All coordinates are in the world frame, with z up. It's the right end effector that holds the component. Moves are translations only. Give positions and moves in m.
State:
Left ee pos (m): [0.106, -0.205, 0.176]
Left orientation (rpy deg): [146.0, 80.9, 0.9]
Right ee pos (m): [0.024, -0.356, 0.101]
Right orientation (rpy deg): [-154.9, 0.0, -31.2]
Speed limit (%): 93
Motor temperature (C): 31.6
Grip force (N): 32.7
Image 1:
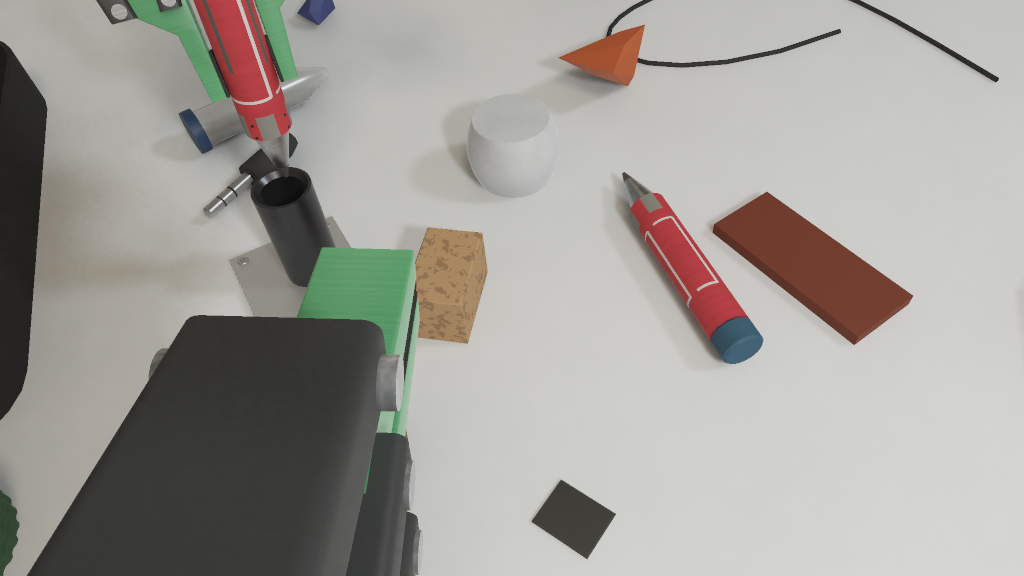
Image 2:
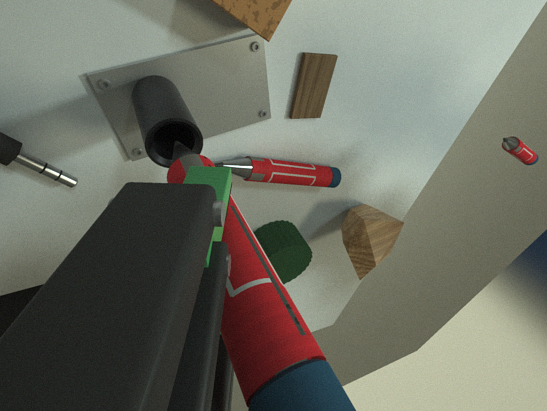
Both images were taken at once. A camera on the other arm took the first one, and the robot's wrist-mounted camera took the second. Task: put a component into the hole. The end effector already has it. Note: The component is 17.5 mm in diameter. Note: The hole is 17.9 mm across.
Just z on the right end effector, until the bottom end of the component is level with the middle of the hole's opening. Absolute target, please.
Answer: [0.024, -0.356, 0.096]

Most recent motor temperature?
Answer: 31.6 C

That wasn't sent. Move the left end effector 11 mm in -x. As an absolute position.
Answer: [0.095, -0.205, 0.176]
